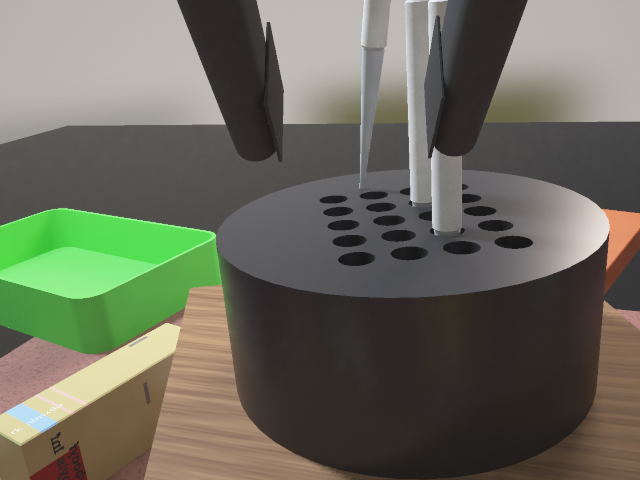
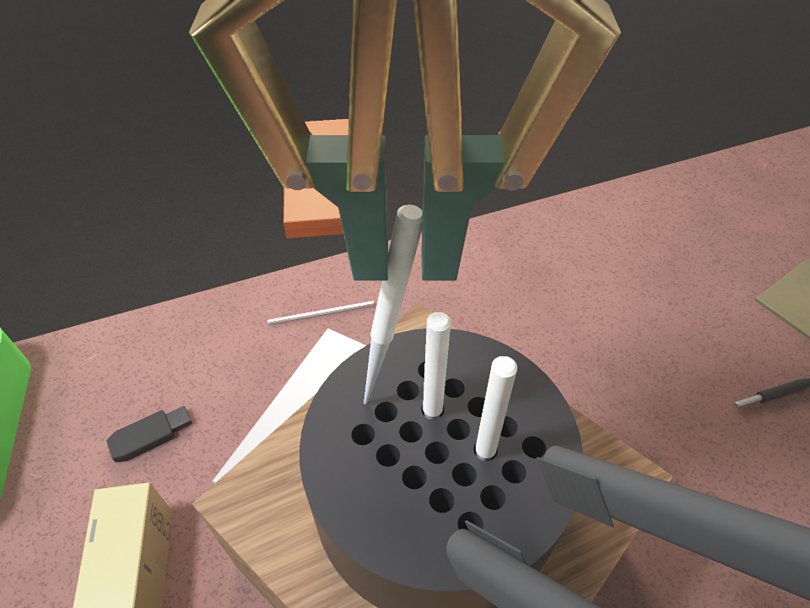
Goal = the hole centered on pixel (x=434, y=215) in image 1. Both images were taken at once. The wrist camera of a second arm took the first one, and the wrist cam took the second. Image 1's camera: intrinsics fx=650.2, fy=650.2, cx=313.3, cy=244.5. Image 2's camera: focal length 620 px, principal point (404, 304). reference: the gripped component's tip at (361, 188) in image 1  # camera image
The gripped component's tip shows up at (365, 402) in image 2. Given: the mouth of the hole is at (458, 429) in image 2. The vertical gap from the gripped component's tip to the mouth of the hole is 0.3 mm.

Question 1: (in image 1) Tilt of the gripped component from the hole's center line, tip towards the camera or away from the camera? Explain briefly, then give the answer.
If it were straight, the gripped component would be seen about 74° from end-on
It's seen about 68° from end-on
Its rear end leans 74 - 68 = 6° towards the camera, so its tip points away from the camera
=> away

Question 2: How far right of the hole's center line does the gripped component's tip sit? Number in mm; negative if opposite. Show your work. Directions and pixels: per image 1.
Tip at (361, 188), hole at (434, 215)
Gap along the axis ≈ 0.3 mm
Pushed straight in, it lands at (361, 188)
Its miss has a component of 71.4 px left
Scale that way ≈ 3.4 px/mm
Offset = 71.4 / 3.4 = 21.0 mm
=> -21.0

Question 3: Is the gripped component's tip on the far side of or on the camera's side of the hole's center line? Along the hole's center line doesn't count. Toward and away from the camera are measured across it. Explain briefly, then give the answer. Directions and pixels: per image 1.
Image 1: tip at (361, 188), hole at (434, 215)
Image 2: tip at (365, 402), hole at (458, 429)
Let g be the gap along the axis, d the offset away from image 1's camera, and s the offset to the right in image 1
s ≈ -21.0 mm
In image 1 it looks 9.4 mm out along the axis: 0.95 g + 0.32 d + 0.02 s = 9.4
In image 2 it looks -36.5 mm across the axis (right is positive): -0.74 d + 0.67 s = -36.5
Solving: g = 0.1 mm, d = 30.3 mm
=> far side

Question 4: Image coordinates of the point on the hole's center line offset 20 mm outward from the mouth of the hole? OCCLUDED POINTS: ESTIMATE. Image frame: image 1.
(433, 143)

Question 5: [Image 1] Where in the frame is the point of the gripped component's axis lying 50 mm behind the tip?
(375, 25)

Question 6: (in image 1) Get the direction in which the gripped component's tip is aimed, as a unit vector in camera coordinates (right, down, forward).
[-0.04, 0.89, 0.46]

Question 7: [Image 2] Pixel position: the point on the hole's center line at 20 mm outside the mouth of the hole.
(462, 402)

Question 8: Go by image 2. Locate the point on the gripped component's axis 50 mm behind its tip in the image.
(384, 325)

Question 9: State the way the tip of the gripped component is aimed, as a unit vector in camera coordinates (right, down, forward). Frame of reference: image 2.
[-0.17, 0.62, 0.76]

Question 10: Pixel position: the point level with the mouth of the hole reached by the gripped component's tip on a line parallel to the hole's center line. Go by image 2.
(365, 403)

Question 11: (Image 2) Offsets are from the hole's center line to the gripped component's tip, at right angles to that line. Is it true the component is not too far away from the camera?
No

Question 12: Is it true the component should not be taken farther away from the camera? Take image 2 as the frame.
Yes
